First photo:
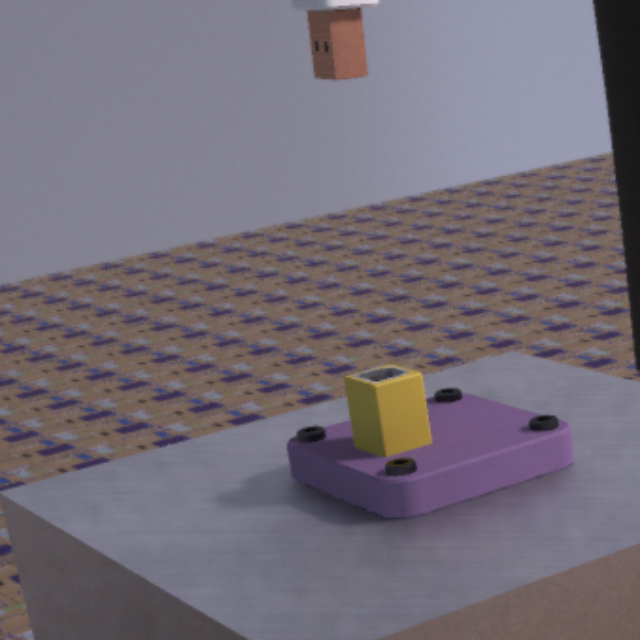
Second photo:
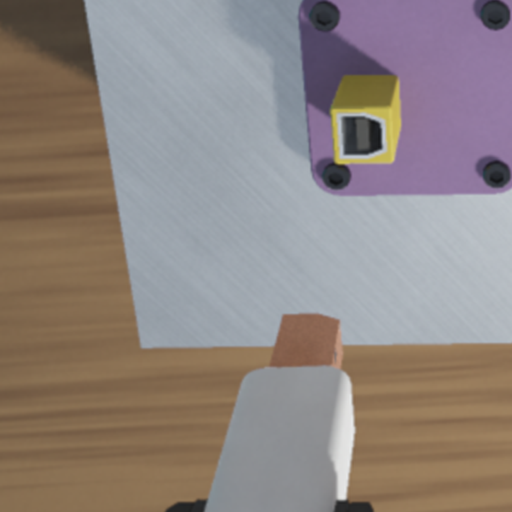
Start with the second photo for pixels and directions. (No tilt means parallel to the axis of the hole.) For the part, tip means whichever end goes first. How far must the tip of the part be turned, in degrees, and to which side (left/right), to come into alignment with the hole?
2 degrees, right

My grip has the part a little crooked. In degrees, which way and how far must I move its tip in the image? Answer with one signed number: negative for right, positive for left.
-2°

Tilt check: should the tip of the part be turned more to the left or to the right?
right

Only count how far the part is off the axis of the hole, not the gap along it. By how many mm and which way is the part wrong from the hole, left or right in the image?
1.1 mm right
